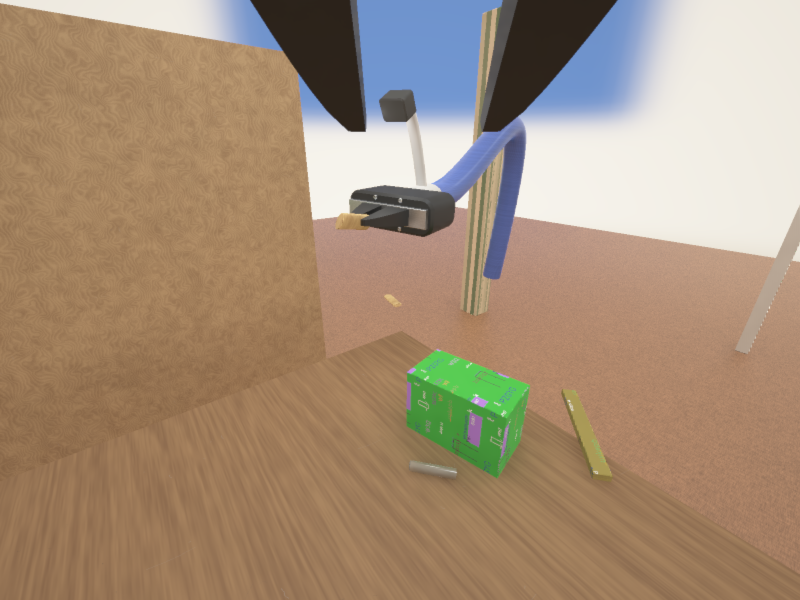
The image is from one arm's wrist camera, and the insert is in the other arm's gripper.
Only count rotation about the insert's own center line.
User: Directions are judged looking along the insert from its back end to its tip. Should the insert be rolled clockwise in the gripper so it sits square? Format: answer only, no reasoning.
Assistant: yes
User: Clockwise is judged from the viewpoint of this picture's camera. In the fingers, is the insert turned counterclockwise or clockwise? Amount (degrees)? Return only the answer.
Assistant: 21 degrees clockwise
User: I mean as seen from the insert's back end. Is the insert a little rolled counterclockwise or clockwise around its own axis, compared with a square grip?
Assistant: counterclockwise
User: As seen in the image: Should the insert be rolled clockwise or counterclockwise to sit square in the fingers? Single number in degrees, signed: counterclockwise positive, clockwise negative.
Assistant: 21
